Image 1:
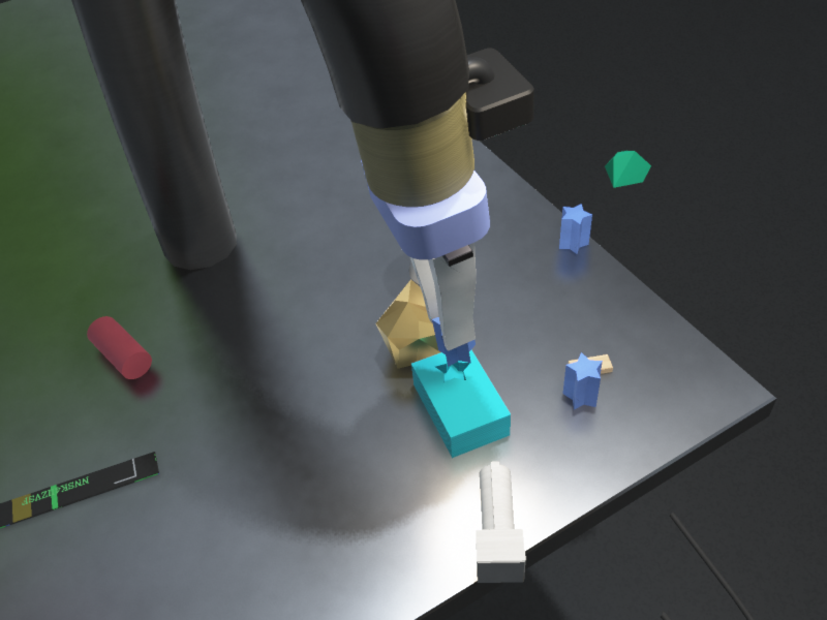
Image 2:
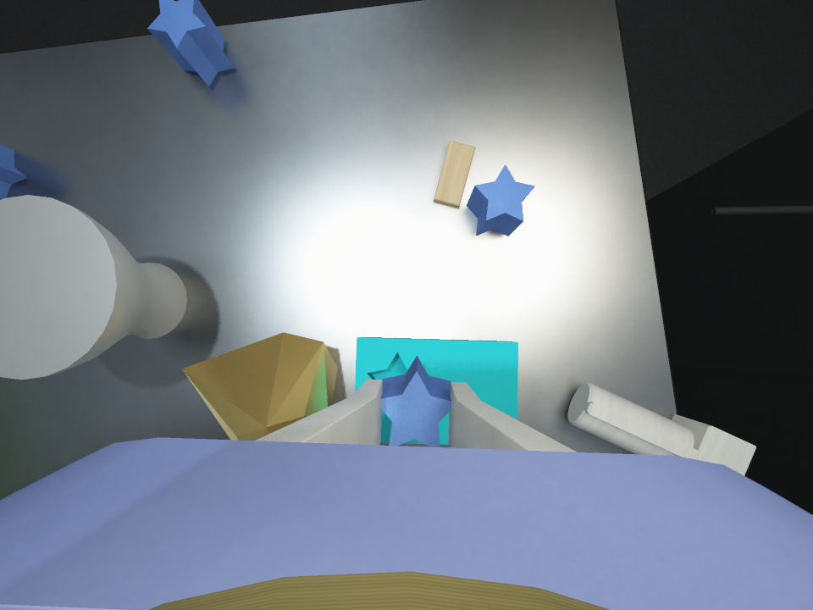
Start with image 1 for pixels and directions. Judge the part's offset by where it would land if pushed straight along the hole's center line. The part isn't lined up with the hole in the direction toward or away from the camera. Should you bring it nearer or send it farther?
Farther
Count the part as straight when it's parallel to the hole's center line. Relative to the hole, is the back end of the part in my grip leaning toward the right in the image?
No
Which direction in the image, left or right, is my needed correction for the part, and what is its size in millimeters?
Left, 4.3 mm
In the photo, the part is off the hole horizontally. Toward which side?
The right side
